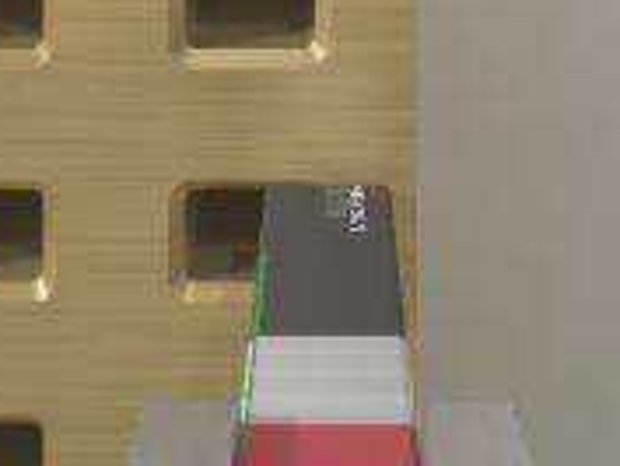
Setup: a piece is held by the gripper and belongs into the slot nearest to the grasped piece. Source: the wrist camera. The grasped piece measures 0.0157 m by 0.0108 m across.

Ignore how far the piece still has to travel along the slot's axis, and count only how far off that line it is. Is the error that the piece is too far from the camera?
No
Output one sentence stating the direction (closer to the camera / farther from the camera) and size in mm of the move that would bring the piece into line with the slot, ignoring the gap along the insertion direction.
Move it 2.9 mm farther from the camera.
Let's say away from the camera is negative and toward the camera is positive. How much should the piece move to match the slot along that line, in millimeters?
-2.9 mm
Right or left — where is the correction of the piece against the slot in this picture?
Left
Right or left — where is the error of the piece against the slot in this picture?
Right
